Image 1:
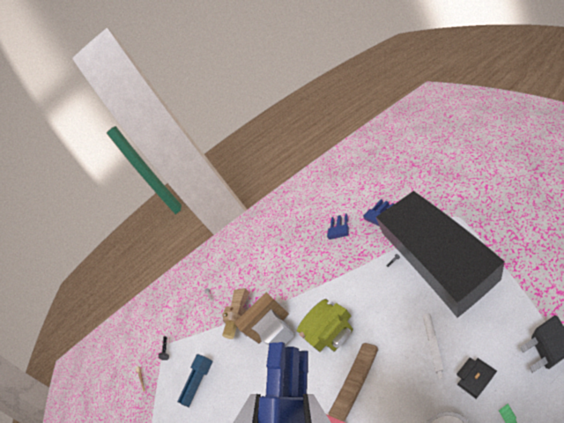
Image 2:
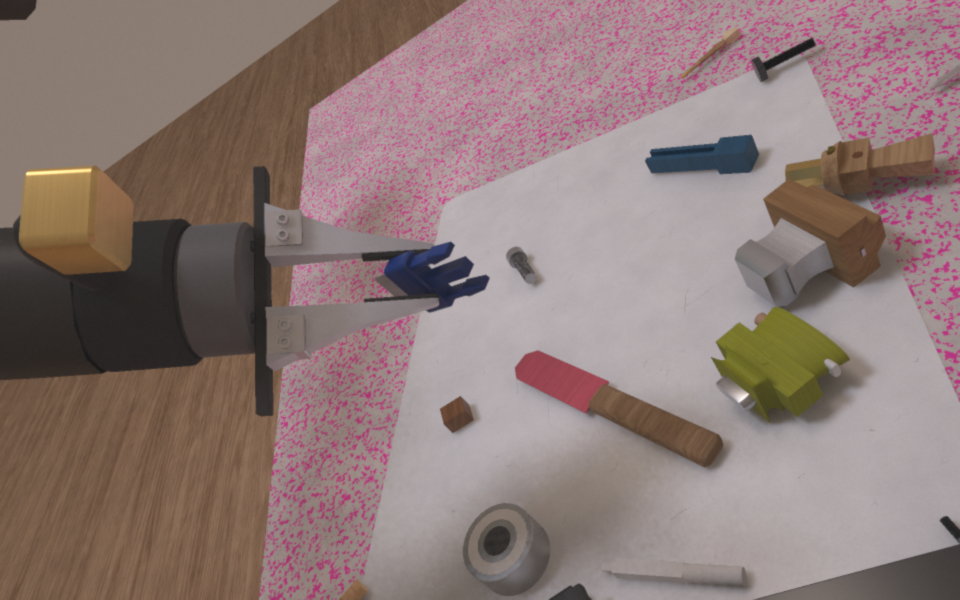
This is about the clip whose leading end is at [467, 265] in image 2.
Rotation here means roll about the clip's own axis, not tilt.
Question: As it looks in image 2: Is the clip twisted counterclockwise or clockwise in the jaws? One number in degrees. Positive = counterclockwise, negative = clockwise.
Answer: -31
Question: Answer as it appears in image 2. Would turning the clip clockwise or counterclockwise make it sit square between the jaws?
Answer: Counterclockwise
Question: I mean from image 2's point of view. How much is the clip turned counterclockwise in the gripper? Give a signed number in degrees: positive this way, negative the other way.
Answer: -31
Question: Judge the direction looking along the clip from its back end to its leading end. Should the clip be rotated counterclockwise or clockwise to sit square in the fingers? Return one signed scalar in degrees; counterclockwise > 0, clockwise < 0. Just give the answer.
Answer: -31
